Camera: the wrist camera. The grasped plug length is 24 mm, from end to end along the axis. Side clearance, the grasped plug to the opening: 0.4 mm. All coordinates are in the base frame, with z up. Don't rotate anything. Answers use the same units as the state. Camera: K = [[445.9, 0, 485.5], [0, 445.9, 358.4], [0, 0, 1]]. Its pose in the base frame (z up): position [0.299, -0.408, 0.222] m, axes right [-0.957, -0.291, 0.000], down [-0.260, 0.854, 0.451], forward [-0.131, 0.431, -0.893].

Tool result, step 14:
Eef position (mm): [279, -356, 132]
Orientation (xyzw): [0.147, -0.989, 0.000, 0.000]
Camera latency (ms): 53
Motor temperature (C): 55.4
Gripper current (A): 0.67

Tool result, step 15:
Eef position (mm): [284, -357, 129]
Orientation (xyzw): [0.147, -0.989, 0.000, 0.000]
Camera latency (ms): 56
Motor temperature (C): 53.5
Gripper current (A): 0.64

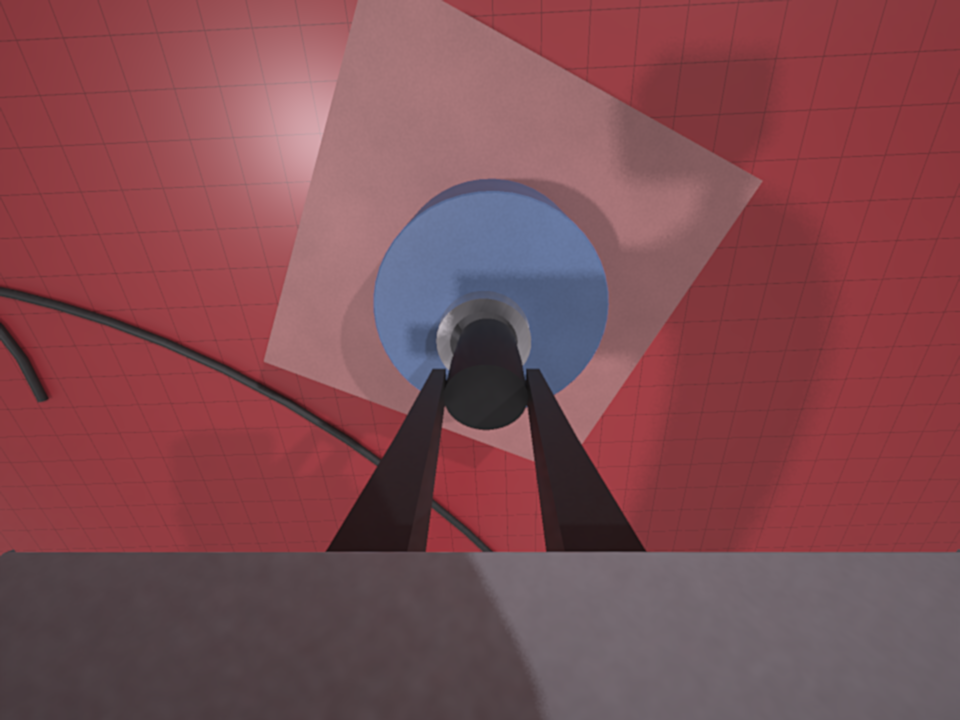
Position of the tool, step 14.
[279, -356, 132]
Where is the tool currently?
[284, -357, 129]
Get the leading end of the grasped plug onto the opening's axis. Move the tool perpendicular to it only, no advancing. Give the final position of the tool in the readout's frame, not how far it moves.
[284, -355, 129]
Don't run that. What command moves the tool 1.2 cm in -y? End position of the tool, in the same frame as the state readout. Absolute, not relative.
[284, -369, 129]
